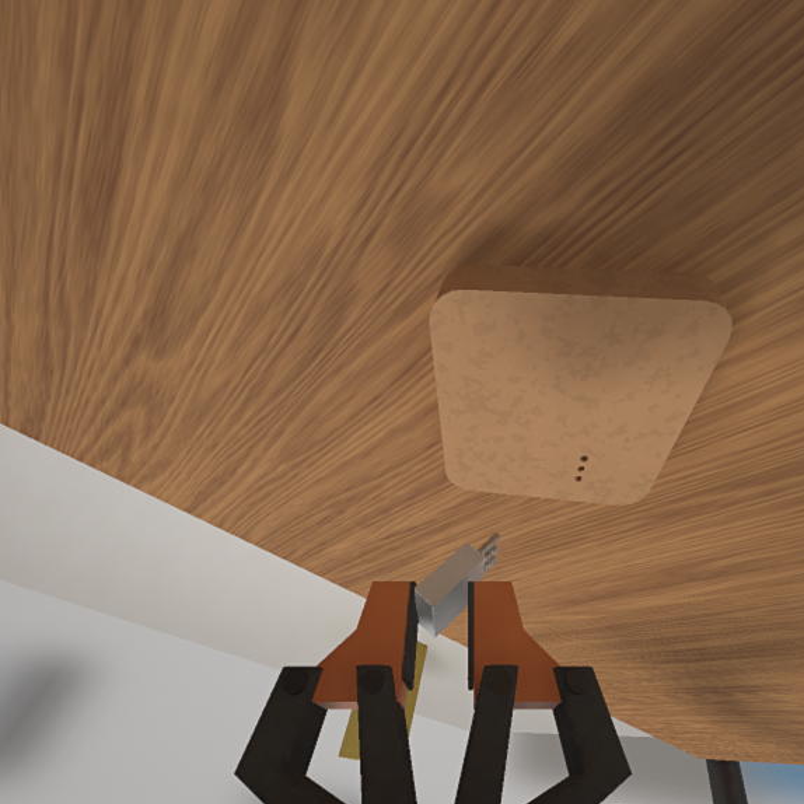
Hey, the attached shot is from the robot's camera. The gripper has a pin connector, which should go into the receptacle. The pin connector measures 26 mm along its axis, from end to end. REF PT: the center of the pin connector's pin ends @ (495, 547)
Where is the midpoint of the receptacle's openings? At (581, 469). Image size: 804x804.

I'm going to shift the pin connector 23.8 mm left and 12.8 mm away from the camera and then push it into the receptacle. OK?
Not yet. That move goes the wrong way. Tilt the pin connector's rear end 32 deg right and 11 deg away from the camera, pivoting on its leading end. Shift the pin connector 23.8 mm right and 12.8 mm away from the camera. Then slide it straight in.
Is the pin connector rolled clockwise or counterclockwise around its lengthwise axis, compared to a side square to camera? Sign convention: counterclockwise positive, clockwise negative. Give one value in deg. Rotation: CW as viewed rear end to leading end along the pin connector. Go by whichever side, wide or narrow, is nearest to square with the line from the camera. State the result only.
21
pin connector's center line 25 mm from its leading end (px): (427, 612)
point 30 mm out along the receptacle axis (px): (583, 545)
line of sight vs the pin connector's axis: 60 deg
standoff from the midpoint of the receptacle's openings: 40.1 mm
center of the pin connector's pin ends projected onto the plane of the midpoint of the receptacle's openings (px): (509, 440)
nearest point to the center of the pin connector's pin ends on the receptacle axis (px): (584, 577)
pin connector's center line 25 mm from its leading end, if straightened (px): (483, 643)
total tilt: 34 deg
